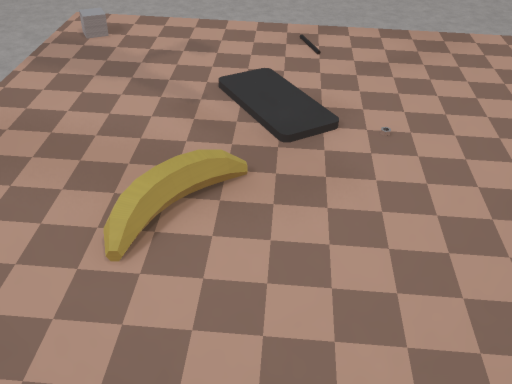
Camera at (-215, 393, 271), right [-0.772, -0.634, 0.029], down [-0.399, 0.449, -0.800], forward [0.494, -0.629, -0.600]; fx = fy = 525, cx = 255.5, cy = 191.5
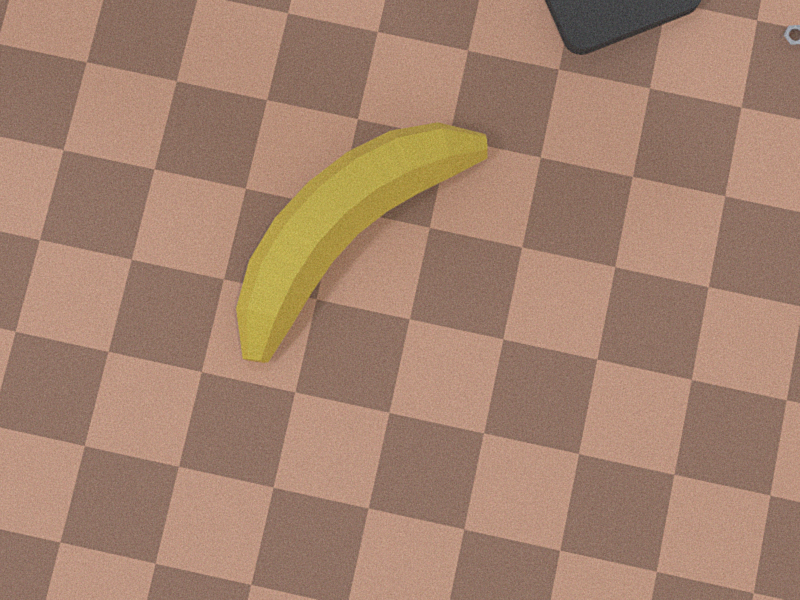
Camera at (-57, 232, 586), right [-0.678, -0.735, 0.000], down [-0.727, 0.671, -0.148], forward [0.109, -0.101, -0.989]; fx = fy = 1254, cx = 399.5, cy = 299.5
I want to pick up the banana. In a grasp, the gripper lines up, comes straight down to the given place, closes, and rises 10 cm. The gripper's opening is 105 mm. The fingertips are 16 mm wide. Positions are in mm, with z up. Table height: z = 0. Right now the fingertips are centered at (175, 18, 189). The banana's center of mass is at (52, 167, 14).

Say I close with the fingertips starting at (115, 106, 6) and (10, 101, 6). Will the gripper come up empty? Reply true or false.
false
